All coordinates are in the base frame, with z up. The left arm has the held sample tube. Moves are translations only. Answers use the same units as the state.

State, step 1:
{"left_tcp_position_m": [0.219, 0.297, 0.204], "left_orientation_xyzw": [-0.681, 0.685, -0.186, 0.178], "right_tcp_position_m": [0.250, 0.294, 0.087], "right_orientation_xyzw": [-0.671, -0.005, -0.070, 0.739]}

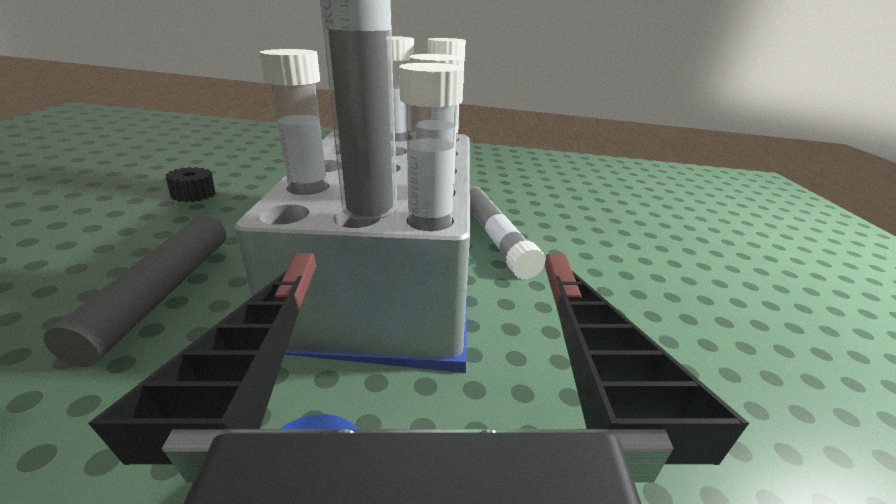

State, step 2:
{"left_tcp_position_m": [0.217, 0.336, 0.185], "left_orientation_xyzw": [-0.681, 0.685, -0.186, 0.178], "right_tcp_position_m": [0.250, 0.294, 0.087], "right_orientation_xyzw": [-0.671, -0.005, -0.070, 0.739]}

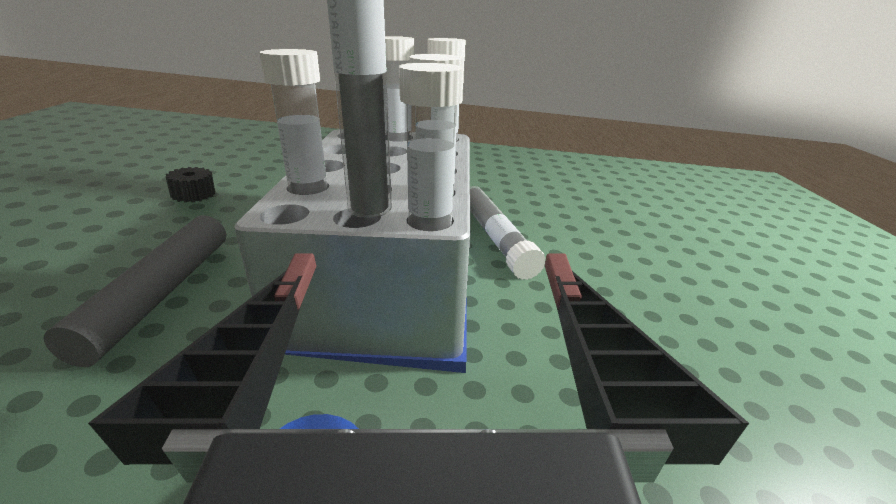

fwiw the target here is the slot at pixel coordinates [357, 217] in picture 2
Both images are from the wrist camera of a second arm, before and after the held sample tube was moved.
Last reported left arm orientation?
[-0.681, 0.685, -0.186, 0.178]
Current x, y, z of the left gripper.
[0.217, 0.336, 0.185]
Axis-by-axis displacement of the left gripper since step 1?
[-0.002, 0.039, -0.019]
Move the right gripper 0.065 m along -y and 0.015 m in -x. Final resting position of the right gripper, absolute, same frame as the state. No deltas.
[0.235, 0.229, 0.087]
